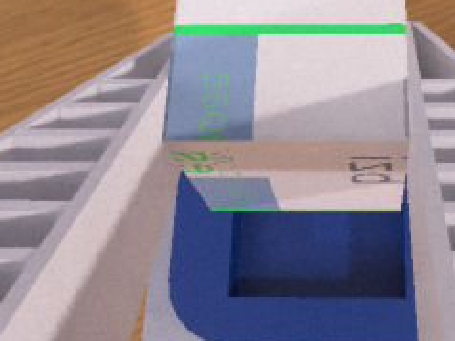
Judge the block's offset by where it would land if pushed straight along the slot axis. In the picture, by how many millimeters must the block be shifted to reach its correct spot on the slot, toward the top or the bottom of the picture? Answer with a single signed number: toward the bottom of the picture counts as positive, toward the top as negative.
+5.6 mm

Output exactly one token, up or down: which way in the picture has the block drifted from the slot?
up
